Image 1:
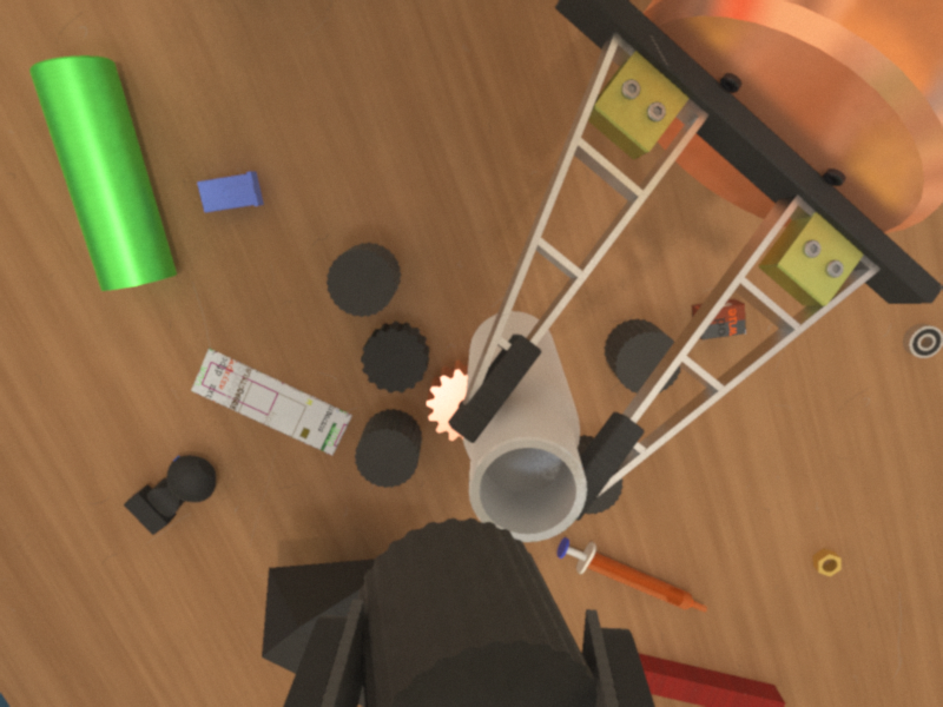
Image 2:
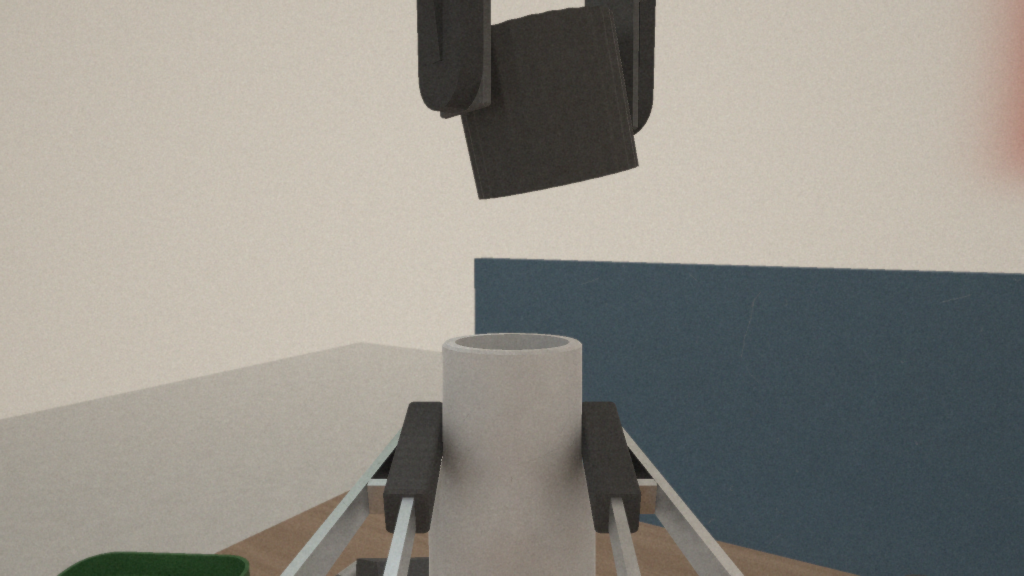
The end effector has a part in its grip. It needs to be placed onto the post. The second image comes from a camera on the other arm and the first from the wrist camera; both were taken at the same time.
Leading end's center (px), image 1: (450, 598)
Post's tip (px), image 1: (527, 491)
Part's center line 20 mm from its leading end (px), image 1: (475, 685)
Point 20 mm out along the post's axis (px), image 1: (533, 543)
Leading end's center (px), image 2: (557, 182)
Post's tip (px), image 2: (512, 341)
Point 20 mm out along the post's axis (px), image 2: (512, 233)
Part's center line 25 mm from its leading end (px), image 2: (533, 56)
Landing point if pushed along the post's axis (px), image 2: (557, 332)
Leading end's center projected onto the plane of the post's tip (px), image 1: (457, 509)
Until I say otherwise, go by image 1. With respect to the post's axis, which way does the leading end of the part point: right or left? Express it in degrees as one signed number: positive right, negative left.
-14
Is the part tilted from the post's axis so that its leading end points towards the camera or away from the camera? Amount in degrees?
Towards, 2°
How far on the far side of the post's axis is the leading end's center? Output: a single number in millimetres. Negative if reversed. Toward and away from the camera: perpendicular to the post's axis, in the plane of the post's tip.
4.3
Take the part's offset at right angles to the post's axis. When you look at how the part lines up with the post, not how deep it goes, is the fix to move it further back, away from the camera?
No
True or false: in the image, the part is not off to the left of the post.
False
